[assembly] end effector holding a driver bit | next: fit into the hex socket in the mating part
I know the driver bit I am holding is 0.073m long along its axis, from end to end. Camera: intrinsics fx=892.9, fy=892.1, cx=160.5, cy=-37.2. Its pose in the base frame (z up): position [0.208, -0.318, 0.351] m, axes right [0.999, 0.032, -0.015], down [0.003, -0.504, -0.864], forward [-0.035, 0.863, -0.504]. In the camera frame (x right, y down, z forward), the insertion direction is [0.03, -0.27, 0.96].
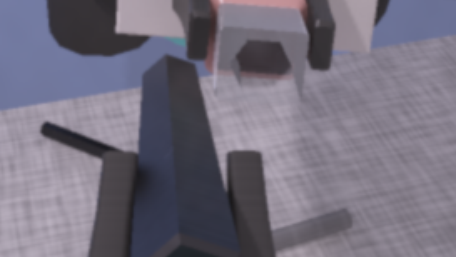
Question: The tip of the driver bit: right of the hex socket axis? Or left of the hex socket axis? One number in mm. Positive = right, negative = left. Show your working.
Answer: Tip at (171, 83), hex socket at (261, 66)
Gap along the axis ≈ 7.0 mm
Pushed straight in, it lands at (172, 65)
Its miss has a component of 88.2 px left
Scale that way ≈ 6.21 px/mm
Offset = 88.2 / 6.21 = 14.2 mm
Final answer: -14.2
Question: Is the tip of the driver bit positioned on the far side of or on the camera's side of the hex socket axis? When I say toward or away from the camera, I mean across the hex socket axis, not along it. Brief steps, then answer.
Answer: Tip at (171, 83), hex socket at (261, 66)
Gap along the axis ≈ 7.0 mm
Pushed straight in, it lands at (172, 65)
Its miss has a component of 6.5 px towards the camera
Scale that way ≈ 5.77 px/mm
Offset = 6.5 / 5.77 = 1.1 mm
Final answer: camera's side
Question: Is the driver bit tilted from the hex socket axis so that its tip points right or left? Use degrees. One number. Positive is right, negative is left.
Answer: -3
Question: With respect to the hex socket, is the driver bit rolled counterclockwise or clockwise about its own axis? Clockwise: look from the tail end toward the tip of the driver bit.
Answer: clockwise
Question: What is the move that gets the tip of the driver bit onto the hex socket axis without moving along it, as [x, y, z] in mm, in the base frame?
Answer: [14.2, 0.0, -0.1]
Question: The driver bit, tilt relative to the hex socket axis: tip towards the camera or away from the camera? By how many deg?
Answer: away, 11°
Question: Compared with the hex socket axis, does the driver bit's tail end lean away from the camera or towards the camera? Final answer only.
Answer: towards
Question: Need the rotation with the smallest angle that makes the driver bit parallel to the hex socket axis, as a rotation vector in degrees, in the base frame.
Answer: [11, -1, -2]
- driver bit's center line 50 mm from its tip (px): (181, 191)
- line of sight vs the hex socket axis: 23°
